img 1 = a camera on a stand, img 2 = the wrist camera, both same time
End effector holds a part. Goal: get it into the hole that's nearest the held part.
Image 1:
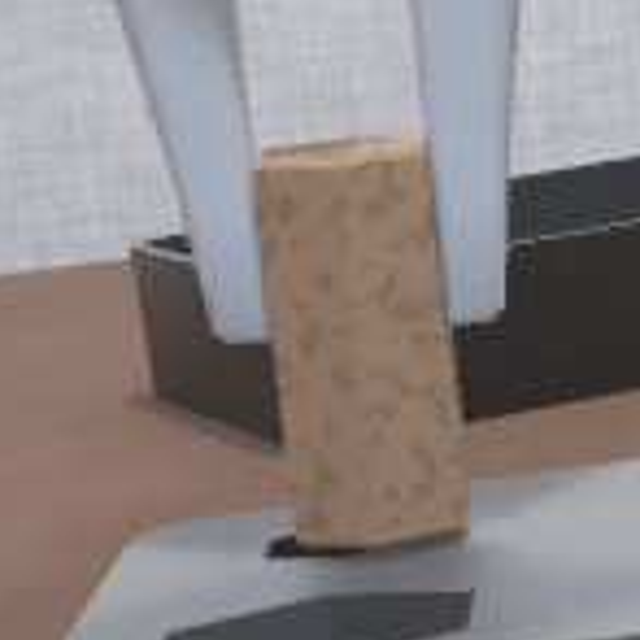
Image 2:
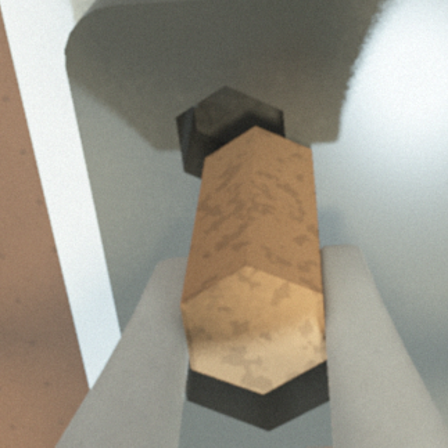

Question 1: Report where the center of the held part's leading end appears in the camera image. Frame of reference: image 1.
(386, 531)
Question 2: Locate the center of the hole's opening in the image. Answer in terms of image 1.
(351, 538)
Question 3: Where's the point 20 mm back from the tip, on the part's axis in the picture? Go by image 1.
(367, 368)
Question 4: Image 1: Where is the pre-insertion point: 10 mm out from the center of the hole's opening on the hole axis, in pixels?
(338, 458)
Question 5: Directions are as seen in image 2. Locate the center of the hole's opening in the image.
(232, 142)
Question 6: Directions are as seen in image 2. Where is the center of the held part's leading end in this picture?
(261, 178)
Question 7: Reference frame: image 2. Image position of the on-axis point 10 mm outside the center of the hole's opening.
(227, 166)
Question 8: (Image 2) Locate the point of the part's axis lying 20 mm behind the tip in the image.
(259, 235)
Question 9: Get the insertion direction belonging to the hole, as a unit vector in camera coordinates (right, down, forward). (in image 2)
[0.03, -0.42, 0.91]
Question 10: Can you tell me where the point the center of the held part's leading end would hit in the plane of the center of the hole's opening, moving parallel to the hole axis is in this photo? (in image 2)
(262, 174)
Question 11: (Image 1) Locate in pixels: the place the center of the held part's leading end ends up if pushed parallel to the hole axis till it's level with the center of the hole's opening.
(388, 544)
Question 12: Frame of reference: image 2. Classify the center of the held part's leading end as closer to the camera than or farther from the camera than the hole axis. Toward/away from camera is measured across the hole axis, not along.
farther
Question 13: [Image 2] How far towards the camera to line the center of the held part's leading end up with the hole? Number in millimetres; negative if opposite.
+6
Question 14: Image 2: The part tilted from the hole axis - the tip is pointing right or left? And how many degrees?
3 deg left
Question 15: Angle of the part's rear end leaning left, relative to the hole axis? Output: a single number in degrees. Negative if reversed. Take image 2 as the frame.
-3
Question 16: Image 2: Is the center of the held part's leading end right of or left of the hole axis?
right
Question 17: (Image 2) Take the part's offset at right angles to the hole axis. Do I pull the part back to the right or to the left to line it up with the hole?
left
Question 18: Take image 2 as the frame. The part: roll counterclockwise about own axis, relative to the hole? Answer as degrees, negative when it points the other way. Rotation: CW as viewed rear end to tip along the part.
0
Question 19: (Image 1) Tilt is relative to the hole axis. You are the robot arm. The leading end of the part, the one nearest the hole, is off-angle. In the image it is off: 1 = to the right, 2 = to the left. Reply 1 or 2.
2
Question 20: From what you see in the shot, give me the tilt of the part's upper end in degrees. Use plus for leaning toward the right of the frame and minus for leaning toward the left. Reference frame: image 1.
3°
